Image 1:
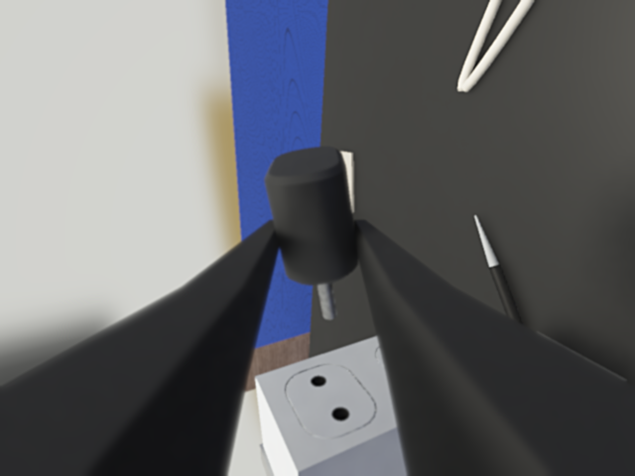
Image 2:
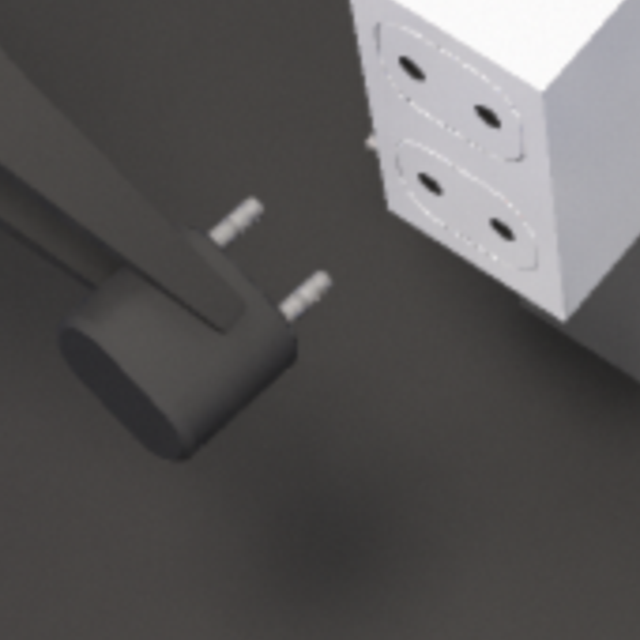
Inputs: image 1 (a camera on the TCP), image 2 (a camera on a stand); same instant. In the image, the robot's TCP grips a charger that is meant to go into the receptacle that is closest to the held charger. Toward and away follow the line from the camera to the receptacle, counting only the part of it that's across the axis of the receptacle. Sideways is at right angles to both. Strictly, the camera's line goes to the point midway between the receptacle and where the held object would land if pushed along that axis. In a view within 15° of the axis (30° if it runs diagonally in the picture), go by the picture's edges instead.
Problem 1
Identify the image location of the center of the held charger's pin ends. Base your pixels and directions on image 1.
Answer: [329, 298]

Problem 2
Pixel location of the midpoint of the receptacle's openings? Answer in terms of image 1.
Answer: [328, 396]

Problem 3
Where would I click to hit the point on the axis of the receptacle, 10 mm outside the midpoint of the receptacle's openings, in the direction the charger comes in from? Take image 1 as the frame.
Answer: [328, 375]

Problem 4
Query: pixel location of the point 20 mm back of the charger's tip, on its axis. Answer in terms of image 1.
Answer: [319, 246]

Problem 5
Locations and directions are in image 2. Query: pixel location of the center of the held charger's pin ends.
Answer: [291, 241]

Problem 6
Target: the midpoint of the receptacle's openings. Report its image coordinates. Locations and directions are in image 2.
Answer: [449, 92]

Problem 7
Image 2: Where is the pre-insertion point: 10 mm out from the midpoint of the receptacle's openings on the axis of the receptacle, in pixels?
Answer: [418, 128]

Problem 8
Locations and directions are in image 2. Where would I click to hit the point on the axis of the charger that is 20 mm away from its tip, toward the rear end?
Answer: [220, 305]

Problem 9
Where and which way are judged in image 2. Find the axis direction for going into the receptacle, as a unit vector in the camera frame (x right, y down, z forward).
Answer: [0.60, -0.73, 0.33]

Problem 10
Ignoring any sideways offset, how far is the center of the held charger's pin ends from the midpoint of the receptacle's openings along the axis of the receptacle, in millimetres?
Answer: 44.4 mm

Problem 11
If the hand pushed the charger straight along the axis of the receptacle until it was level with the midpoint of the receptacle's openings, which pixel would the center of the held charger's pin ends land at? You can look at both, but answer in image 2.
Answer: [434, 83]

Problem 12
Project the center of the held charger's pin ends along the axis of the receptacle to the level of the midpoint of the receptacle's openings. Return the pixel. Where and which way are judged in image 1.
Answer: [332, 403]

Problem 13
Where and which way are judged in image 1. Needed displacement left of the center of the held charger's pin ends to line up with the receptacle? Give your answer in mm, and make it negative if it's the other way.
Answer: 1.4

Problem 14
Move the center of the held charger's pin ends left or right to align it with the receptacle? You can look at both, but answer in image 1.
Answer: left

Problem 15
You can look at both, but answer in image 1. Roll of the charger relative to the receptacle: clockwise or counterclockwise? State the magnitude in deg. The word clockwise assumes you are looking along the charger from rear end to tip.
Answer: 25° clockwise

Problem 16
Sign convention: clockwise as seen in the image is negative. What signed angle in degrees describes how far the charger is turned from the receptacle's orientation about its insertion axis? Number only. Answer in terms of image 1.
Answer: -25

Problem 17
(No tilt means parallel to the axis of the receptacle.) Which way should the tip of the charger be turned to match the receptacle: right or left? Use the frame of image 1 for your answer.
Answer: Left

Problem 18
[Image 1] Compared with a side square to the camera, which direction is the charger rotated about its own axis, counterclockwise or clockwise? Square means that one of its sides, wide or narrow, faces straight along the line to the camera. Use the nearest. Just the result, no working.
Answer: clockwise

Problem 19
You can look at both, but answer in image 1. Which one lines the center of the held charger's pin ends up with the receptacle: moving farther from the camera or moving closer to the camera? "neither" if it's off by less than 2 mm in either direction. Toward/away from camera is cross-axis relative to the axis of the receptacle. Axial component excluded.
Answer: farther

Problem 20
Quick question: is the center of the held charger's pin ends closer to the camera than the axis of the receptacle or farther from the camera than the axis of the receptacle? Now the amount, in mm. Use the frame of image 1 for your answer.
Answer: 3.4 mm closer

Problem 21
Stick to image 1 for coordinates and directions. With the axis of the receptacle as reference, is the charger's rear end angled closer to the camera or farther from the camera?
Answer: closer

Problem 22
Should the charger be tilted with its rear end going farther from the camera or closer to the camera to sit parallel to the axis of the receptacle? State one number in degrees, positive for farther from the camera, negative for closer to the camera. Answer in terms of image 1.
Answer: 6

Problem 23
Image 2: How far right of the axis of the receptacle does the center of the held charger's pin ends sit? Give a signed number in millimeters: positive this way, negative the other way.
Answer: -3.4

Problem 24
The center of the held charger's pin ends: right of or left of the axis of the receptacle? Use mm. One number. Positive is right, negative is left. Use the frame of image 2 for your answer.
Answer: -3.4
